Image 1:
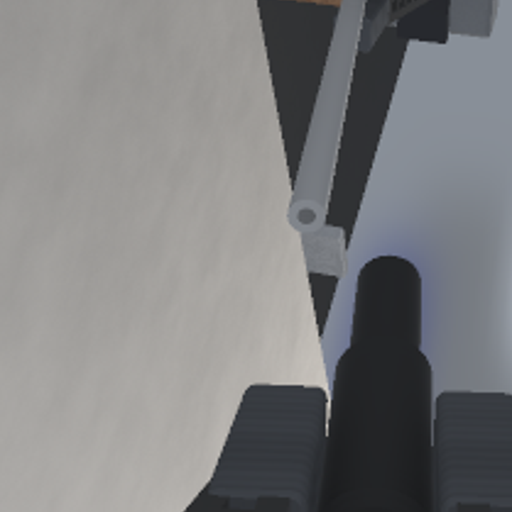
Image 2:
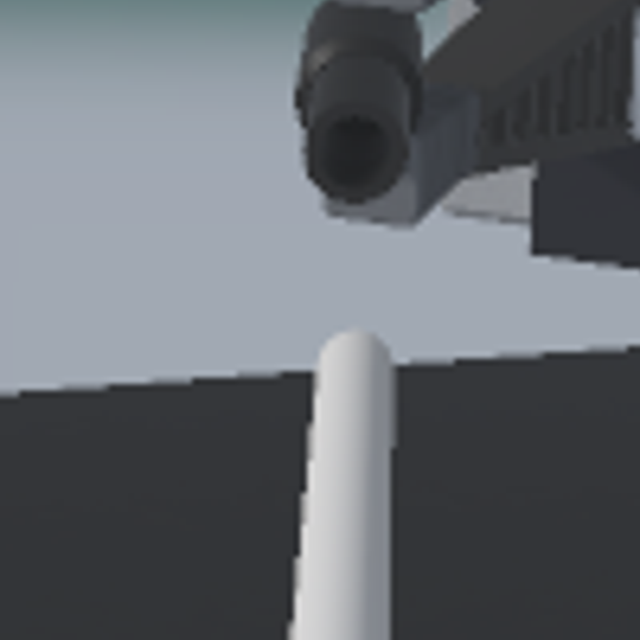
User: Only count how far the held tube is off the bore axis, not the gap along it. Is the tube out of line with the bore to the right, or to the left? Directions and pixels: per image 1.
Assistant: left
